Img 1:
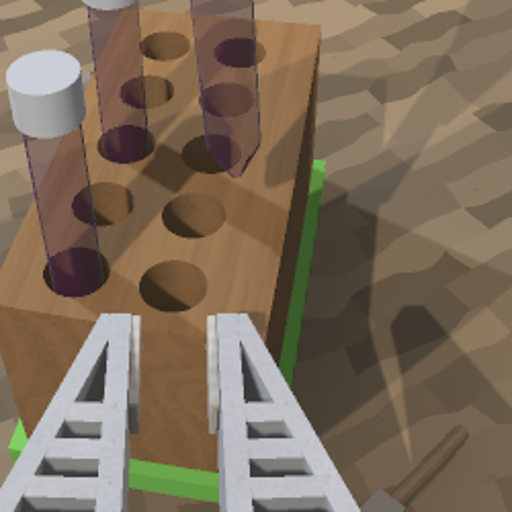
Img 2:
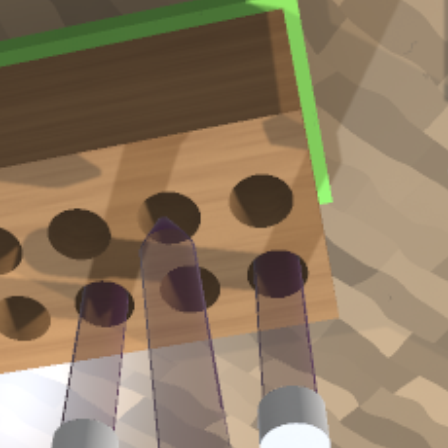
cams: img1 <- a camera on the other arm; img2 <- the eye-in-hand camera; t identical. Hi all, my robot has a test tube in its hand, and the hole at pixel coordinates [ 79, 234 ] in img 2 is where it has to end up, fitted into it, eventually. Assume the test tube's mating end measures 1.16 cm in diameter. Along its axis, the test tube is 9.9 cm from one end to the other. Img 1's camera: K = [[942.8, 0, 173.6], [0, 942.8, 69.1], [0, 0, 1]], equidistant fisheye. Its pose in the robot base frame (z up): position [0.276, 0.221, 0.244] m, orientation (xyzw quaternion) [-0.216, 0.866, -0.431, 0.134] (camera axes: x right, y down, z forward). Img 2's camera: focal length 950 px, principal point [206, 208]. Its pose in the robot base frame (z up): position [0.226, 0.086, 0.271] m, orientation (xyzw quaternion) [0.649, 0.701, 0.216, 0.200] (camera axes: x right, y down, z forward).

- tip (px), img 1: [236, 173]
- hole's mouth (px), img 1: [211, 153]
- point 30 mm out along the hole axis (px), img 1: [208, 55]
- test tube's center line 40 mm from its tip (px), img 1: [224, 32]
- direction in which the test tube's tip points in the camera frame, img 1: [0.10, 0.74, 0.67]
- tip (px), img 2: [163, 222]
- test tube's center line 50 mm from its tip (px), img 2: [186, 390]
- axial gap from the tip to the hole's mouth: 0.0166 m
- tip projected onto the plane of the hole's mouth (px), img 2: [166, 180]
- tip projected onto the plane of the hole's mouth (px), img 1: [236, 226]
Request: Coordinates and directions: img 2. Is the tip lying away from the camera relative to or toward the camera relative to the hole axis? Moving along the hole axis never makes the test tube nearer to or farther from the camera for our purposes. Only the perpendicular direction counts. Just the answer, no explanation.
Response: toward
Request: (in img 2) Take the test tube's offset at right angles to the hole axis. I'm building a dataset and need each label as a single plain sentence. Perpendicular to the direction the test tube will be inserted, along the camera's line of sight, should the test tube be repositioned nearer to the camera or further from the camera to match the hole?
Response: It should be repositioned further from the camera.
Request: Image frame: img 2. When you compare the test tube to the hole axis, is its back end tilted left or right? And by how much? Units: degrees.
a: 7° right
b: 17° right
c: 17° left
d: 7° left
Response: a
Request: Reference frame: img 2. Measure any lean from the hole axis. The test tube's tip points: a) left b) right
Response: a
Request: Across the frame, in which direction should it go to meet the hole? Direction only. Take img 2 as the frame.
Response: left
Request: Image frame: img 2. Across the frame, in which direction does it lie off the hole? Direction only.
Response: right
